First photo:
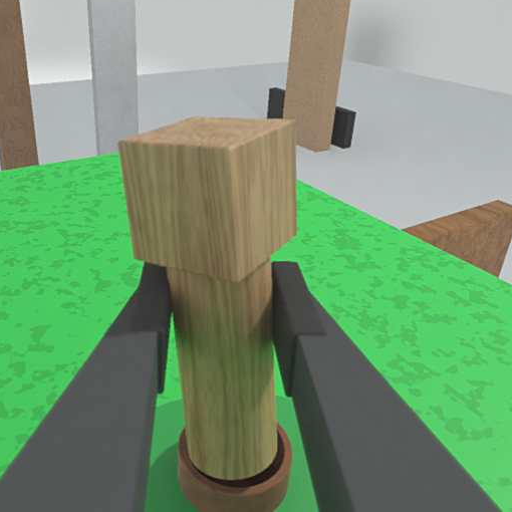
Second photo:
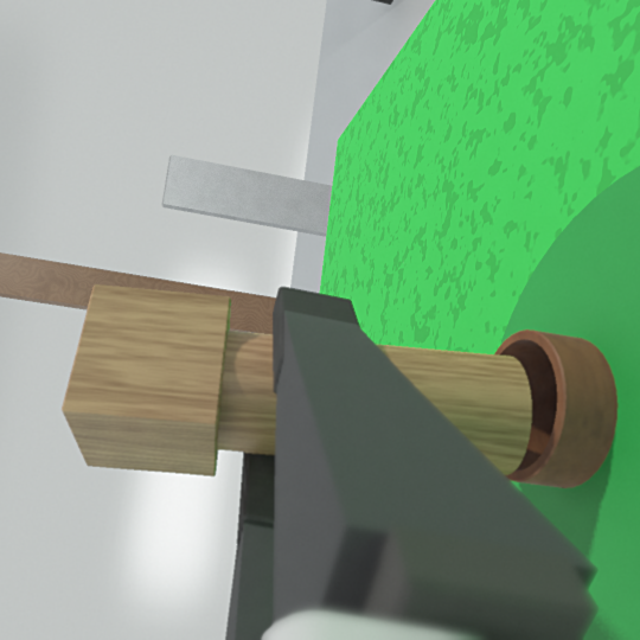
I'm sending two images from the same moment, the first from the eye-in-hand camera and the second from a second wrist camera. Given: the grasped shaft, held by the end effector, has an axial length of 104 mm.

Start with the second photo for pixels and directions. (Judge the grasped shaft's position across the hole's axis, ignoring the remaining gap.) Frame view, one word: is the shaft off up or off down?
down
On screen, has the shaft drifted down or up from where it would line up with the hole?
Down
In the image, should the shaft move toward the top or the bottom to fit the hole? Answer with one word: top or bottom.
top
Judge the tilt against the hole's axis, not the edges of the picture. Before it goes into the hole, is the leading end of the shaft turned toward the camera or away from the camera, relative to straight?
toward
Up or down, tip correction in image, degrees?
Down 3°
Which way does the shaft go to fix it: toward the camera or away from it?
Away from the camera, 2.8 mm.
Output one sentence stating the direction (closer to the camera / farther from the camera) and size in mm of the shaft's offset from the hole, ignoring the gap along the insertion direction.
The shaft is 2.8 mm closer to the camera.
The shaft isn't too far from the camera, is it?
No, it isn't.
